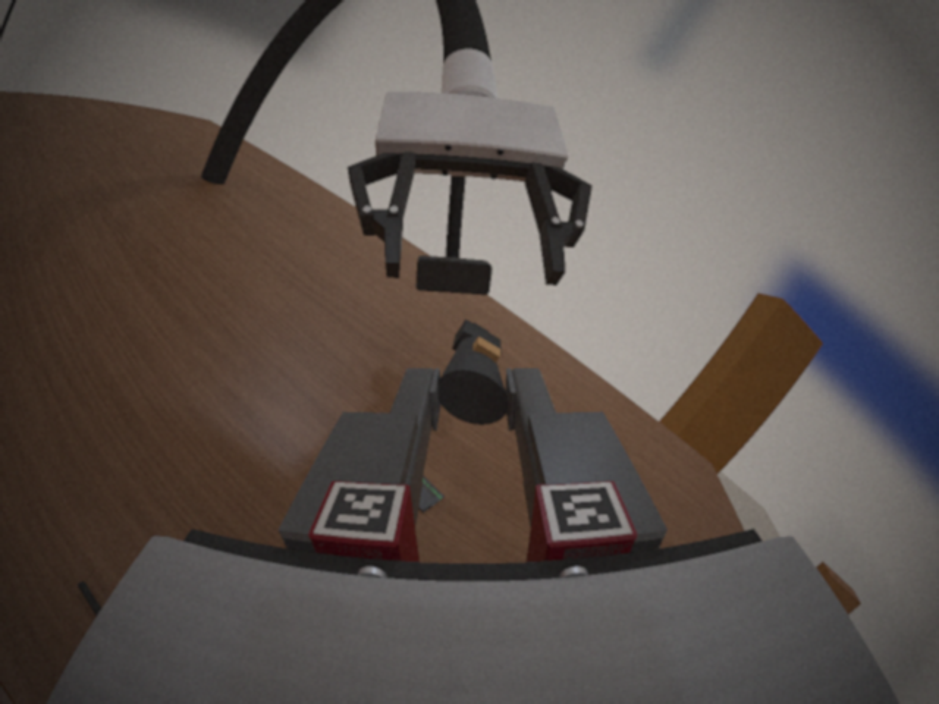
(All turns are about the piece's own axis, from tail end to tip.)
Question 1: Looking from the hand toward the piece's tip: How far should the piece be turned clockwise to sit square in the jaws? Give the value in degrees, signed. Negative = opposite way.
-32

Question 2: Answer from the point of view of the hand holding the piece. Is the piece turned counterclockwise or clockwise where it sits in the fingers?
clockwise
